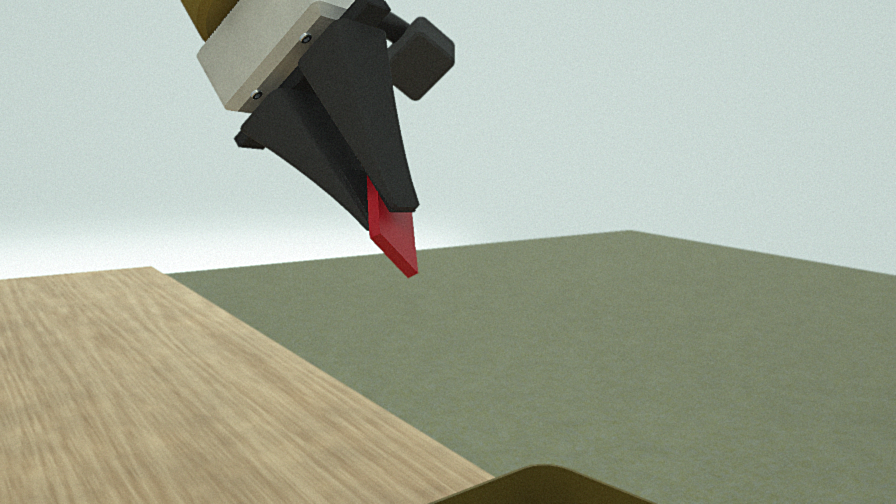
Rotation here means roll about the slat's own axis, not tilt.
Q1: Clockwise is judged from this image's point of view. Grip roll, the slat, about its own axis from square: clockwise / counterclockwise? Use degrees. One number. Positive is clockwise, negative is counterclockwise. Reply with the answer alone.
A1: +16
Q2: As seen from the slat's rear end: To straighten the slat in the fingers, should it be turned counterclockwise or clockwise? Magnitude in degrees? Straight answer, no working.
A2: clockwise, 16 degrees
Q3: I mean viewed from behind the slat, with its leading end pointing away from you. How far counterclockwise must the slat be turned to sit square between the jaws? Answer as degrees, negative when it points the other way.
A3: -16
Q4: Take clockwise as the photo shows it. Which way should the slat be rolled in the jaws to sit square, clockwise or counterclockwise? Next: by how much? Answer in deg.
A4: counterclockwise, 16 degrees
